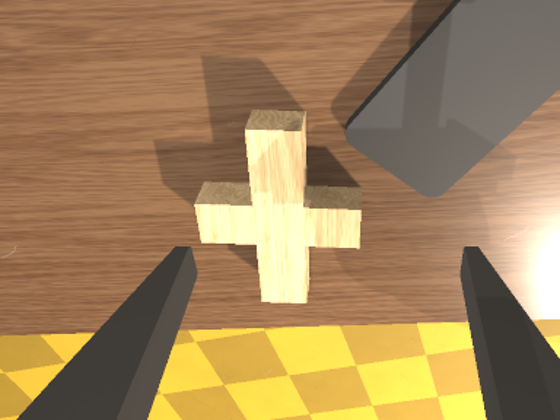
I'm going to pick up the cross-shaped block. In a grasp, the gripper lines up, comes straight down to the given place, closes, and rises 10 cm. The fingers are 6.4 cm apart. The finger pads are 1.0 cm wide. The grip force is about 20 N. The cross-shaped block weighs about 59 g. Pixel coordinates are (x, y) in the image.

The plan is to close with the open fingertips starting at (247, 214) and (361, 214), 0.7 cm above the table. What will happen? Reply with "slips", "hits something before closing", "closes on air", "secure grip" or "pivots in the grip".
hits something before closing
